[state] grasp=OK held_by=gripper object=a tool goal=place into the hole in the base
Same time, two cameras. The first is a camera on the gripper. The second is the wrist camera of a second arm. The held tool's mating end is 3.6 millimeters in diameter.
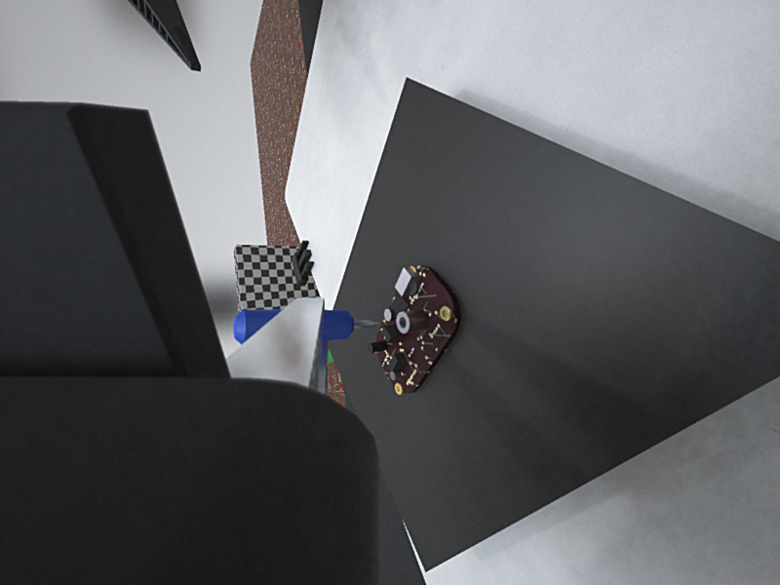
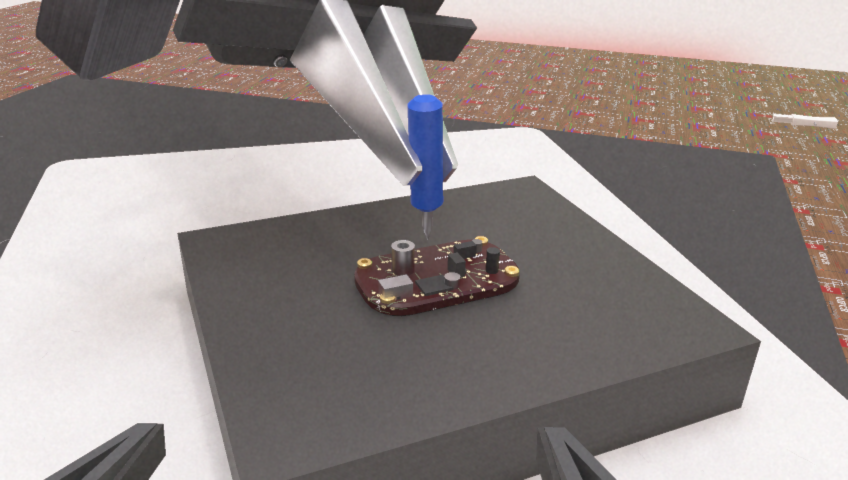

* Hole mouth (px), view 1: (402, 322)

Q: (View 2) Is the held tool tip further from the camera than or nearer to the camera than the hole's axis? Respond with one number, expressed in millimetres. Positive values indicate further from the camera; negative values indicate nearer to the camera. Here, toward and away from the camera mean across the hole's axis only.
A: -3.4
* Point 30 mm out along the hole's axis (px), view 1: (327, 332)
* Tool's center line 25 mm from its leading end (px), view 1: (317, 325)

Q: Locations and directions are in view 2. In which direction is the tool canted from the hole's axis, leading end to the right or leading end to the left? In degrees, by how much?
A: 2° right
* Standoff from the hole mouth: 4.6 mm
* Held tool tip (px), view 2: (427, 239)
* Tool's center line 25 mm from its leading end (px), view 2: (426, 173)
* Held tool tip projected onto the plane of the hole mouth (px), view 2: (427, 250)
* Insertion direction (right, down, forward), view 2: [-0.02, 0.88, 0.48]
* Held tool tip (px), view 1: (379, 323)
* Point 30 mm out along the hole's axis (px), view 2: (403, 165)

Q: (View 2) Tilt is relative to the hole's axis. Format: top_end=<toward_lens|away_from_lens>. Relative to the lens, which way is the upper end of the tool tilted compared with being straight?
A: top_end=toward_lens

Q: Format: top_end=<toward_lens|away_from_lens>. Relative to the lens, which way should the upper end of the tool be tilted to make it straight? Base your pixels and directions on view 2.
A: top_end=away_from_lens
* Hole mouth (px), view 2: (403, 245)
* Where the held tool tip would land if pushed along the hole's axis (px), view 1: (389, 322)

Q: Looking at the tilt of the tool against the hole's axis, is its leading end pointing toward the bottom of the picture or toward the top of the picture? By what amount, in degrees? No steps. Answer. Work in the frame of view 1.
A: 5° down

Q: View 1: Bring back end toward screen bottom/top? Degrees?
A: Toward screen bottom, 5°

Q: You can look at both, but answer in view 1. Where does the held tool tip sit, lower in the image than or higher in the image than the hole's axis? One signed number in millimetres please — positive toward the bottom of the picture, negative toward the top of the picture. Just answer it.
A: -0.8

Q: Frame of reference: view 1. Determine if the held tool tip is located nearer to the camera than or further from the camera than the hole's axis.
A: Further
